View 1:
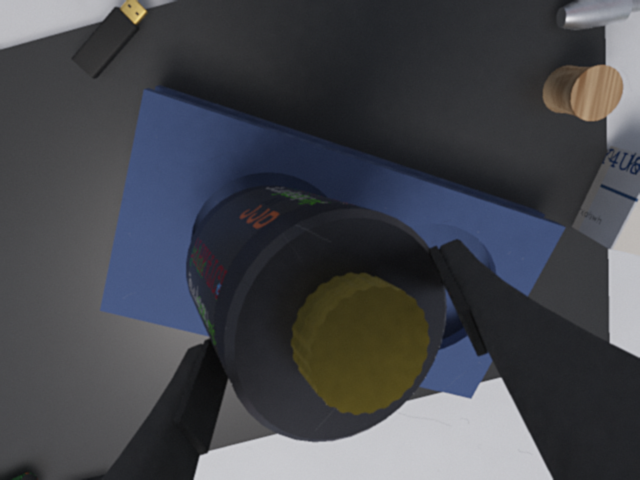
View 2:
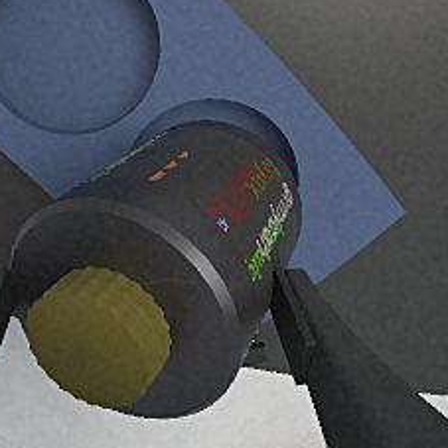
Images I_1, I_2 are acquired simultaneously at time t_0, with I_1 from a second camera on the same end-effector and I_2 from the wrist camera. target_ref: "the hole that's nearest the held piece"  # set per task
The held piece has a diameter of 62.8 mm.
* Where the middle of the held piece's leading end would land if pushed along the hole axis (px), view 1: (268, 247)
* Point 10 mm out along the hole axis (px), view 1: (269, 258)
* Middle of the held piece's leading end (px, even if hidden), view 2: (214, 206)
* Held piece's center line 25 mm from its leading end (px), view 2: (187, 237)
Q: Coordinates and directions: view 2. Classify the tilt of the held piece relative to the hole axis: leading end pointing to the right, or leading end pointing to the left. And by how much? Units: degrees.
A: 21° right
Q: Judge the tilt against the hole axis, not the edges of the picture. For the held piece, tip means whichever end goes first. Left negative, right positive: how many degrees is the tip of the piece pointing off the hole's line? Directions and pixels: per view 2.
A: 21°
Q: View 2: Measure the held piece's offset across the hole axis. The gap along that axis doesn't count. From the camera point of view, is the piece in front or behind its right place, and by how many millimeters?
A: Behind, 1 mm
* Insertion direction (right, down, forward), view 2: [0.10, -0.41, 0.91]
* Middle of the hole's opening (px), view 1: (270, 248)
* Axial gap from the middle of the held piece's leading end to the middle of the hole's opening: 18 mm
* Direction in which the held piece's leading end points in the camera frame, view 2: [0.45, -0.38, 0.81]
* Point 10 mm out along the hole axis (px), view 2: (212, 195)
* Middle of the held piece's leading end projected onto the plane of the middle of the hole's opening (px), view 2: (212, 187)
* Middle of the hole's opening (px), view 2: (211, 185)
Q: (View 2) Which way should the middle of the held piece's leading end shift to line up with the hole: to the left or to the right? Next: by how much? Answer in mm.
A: 0 mm
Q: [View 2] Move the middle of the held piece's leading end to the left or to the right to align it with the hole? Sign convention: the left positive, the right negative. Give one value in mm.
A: 0
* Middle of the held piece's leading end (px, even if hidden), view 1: (266, 264)
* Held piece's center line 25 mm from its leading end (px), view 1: (287, 280)
